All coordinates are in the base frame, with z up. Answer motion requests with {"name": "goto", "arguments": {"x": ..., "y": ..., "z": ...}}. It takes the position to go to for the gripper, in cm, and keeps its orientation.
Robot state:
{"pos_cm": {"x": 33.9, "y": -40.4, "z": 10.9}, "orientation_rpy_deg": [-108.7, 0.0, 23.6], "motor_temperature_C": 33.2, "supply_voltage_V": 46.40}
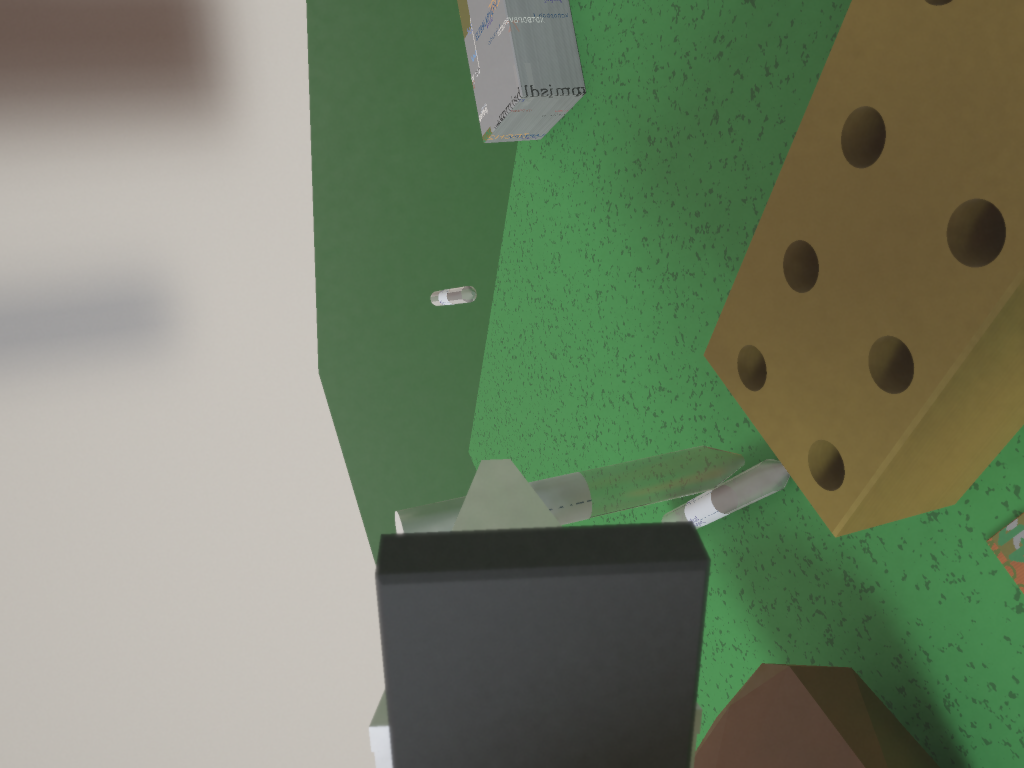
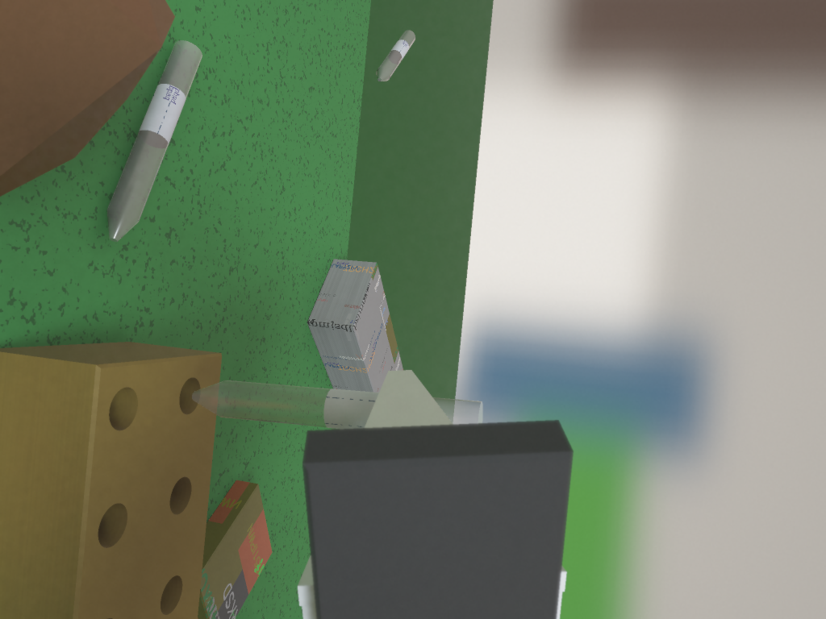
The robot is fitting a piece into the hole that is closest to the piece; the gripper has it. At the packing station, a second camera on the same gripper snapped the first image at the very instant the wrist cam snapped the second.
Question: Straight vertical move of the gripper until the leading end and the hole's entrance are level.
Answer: {"name": "goto", "arguments": {"x": 33.9, "y": -40.4, "z": 9.4}}
